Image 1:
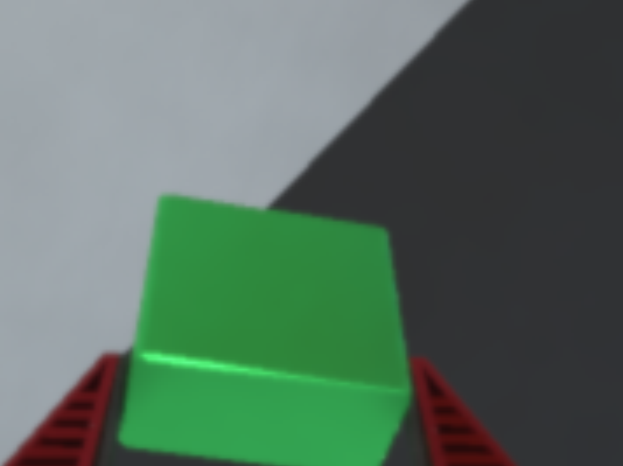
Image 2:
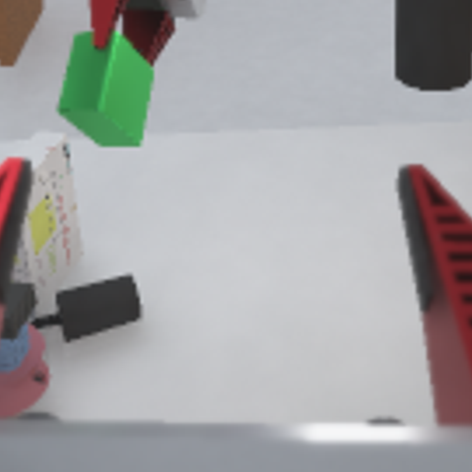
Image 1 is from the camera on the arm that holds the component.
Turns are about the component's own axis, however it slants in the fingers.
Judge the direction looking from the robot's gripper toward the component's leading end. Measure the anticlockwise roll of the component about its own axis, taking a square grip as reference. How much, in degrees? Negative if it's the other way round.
-11
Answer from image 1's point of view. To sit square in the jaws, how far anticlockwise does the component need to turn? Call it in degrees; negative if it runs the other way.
11
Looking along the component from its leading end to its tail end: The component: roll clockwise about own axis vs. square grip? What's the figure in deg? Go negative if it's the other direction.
-11
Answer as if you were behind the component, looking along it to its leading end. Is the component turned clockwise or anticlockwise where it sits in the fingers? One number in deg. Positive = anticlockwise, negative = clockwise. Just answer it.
-11
